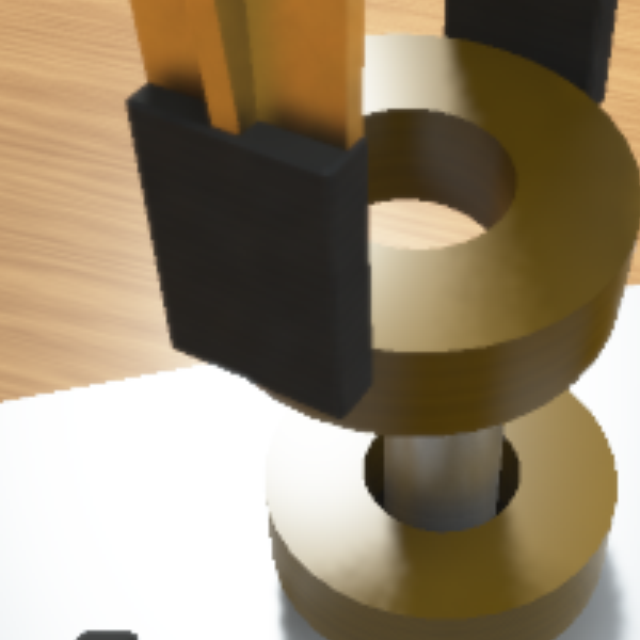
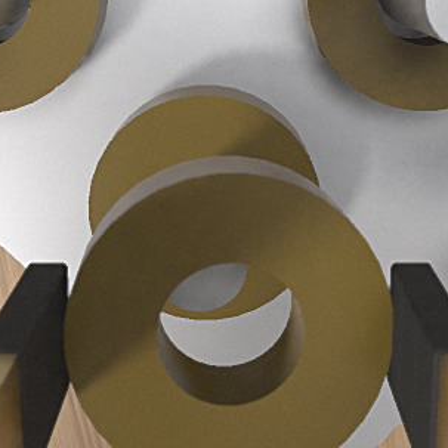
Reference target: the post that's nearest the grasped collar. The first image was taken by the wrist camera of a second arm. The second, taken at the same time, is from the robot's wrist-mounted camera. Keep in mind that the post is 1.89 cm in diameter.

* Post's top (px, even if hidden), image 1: [450, 298]
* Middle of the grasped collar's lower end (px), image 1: [409, 266]
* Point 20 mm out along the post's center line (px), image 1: [457, 183]
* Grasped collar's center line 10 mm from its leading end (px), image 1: [412, 211]
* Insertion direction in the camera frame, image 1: [-0.04, 0.69, 0.73]
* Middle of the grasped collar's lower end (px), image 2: [225, 302]
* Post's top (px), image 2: [199, 267]
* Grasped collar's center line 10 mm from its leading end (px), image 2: [228, 321]
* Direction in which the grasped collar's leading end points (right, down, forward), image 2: [-0.07, -0.11, 0.99]
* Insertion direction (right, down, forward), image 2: [0.00, -0.17, 0.99]
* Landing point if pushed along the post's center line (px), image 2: [225, 285]
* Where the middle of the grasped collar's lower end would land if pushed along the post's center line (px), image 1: [408, 309]
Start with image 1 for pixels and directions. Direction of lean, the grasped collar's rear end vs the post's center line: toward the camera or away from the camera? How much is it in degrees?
5° toward
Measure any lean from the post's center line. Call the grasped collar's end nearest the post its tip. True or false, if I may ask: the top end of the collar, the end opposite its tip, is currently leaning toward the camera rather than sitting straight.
True
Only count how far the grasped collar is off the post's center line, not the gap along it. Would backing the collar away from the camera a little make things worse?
No
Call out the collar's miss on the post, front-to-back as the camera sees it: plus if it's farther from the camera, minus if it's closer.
-3 mm
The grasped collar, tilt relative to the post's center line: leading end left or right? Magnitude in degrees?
1° left
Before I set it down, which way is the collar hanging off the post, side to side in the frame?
Left
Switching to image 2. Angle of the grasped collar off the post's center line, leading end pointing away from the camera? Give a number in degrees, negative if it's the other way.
+4
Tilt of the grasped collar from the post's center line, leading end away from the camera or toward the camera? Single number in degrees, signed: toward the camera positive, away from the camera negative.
-4
